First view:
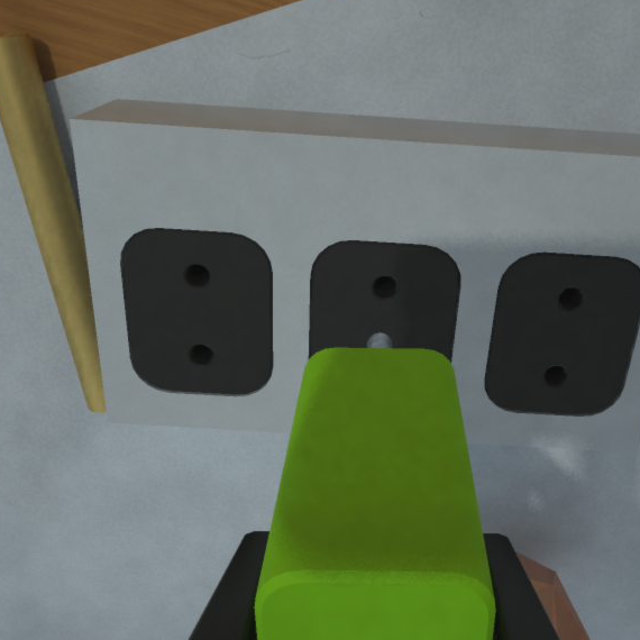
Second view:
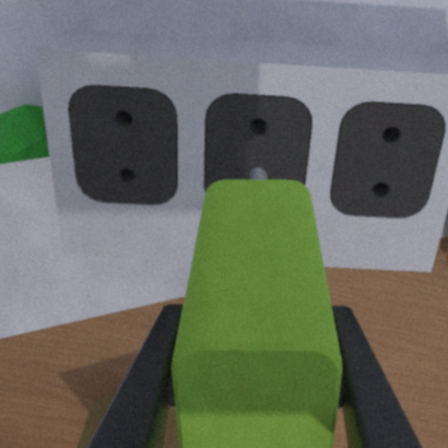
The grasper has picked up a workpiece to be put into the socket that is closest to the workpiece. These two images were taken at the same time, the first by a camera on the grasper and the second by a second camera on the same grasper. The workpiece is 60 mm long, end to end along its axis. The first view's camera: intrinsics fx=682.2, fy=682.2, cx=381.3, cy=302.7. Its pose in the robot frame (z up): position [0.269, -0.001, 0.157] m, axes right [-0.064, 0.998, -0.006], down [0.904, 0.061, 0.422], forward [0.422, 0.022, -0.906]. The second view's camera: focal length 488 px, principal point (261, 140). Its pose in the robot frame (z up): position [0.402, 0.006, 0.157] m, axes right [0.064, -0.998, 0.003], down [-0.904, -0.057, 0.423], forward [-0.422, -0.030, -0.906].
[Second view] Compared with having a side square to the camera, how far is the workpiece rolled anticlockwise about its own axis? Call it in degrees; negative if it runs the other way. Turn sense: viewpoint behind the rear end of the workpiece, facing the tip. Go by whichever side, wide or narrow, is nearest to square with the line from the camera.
0
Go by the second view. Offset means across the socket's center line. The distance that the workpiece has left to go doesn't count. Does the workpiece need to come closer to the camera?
Yes.
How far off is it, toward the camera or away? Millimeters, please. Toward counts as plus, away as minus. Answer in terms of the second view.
-1 mm
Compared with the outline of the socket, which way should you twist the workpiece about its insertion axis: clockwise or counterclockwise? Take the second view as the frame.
Twist it clockwise.
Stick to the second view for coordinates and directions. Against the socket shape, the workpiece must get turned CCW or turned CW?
CW
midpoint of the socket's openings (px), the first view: (382, 328)
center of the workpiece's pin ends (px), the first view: (379, 389)
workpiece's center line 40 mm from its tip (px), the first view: (376, 557)
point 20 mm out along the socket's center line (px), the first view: (381, 376)
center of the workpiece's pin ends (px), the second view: (257, 207)
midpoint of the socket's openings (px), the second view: (256, 156)
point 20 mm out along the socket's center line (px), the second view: (256, 190)
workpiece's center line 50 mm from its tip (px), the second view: (256, 377)
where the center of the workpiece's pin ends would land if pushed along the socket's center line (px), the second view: (257, 159)
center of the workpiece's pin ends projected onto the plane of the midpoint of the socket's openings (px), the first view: (380, 323)
